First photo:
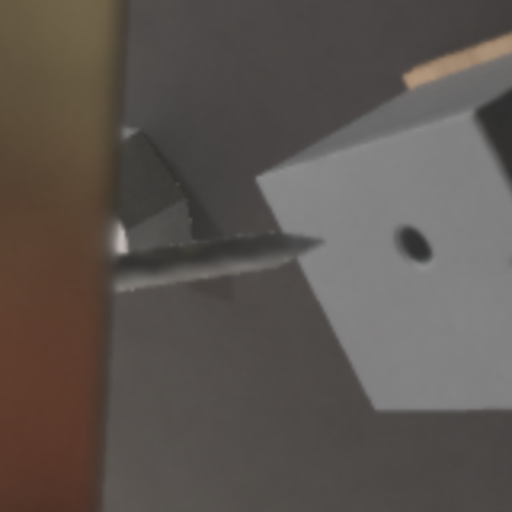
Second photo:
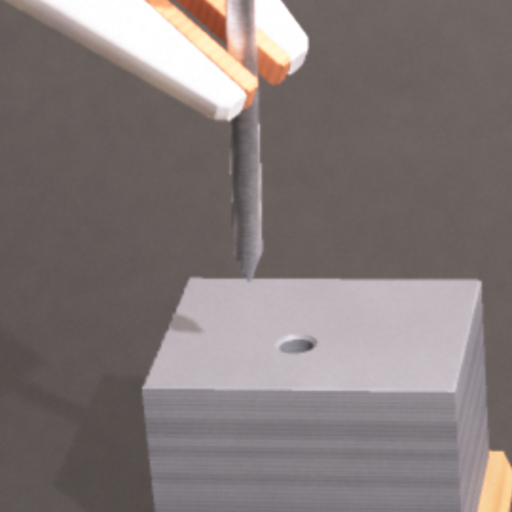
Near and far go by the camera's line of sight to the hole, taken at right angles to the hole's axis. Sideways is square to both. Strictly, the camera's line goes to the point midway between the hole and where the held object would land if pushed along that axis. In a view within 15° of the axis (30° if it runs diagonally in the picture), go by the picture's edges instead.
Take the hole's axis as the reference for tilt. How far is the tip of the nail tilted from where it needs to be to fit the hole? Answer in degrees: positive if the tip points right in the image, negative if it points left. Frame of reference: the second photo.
-2°
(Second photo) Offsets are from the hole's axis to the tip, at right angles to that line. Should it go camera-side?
No.
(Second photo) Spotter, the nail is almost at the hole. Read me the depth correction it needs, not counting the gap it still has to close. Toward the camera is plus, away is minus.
-5.0 mm
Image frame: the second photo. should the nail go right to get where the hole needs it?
yes
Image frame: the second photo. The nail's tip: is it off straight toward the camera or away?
Away, by 21°.
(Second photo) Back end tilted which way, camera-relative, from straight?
Toward the camera.
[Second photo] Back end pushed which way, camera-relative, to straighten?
Away from the camera.
